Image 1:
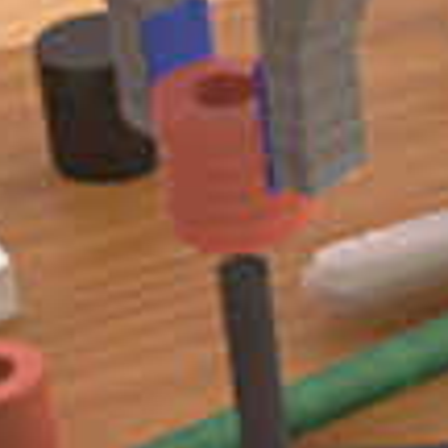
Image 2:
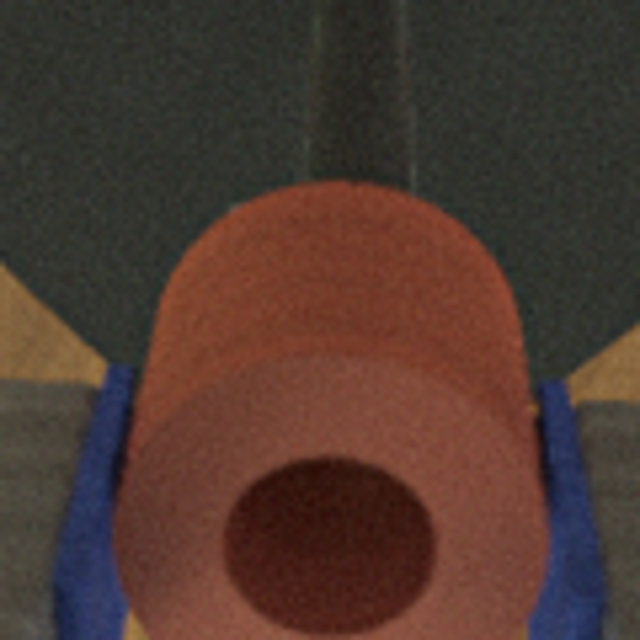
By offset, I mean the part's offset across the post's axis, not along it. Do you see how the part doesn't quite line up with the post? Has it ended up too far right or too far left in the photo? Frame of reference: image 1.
It's ended up too far right.

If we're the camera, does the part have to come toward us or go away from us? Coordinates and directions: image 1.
away from us

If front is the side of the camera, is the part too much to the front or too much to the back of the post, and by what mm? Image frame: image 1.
Too much to the front, 0.6 mm.
